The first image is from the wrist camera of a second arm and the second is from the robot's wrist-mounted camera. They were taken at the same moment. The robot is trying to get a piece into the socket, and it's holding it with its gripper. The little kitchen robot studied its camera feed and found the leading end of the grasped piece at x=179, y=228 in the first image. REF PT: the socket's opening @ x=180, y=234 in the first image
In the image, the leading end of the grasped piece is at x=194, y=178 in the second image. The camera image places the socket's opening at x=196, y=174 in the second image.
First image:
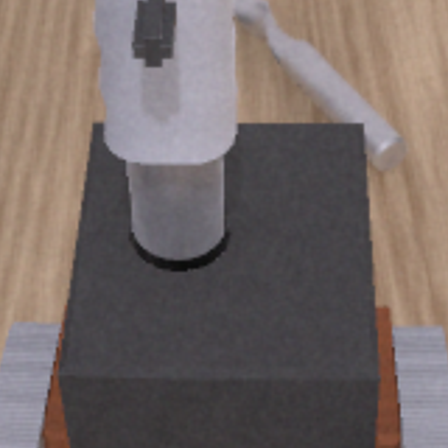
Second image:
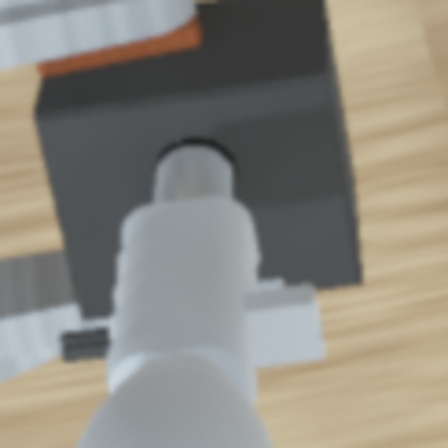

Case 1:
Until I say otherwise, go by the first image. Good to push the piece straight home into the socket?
Yes. It's lined up and straight, so push it straight in.
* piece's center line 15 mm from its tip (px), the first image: x=170, y=81
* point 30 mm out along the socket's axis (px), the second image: x=184, y=357
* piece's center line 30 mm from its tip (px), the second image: x=183, y=361
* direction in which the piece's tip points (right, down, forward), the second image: [-0.01, -0.30, 0.95]
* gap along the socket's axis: 1 mm
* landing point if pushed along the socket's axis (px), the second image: x=195, y=174
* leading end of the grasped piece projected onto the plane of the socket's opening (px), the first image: x=179, y=235
